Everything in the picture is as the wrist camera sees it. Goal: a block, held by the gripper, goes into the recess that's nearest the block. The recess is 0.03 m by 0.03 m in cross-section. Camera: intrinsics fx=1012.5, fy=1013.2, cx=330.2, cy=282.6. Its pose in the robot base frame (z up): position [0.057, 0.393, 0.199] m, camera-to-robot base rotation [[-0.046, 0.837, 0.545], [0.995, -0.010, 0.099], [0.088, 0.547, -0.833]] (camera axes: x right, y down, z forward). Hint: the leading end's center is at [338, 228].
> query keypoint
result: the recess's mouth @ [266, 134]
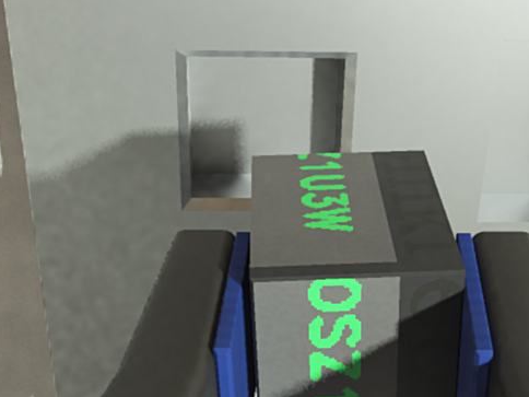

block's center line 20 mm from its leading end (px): [347, 293]
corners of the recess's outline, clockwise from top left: [186, 60], [346, 62], [338, 202], [190, 202]
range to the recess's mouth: 20.0 cm
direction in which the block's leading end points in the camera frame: [-0.06, -0.51, 0.86]
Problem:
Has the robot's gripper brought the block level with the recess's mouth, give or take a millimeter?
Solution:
no
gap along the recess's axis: 41.6 mm
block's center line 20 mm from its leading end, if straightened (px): [351, 298]
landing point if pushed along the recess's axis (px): [318, 120]
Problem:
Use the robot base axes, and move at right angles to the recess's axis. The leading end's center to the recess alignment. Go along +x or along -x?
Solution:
+x
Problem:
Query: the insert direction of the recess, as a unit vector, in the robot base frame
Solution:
[0.00, 0.00, -1.00]
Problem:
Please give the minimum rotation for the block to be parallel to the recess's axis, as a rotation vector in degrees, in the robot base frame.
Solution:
[-2, 2, 0]
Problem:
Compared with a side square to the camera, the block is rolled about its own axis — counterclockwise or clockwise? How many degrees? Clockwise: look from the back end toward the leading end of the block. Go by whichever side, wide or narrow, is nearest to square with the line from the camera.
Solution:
7° clockwise
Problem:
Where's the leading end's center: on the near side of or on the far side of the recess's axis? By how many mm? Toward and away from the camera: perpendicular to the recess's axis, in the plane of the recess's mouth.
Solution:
1.5 mm to the near side
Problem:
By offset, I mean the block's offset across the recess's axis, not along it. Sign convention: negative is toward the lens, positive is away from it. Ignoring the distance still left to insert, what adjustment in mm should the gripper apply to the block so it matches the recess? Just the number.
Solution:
1.5
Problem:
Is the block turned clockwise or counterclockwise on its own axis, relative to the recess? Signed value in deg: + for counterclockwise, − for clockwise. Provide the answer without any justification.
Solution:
3
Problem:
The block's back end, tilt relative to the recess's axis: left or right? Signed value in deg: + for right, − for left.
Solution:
-1
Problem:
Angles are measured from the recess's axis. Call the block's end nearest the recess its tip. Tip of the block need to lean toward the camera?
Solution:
Yes
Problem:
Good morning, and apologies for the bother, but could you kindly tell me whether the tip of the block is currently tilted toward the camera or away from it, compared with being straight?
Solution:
Away
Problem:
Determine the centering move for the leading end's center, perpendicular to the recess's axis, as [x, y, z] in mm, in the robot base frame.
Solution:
[3.0, -10.1, 0.0]
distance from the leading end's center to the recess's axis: 10.5 mm
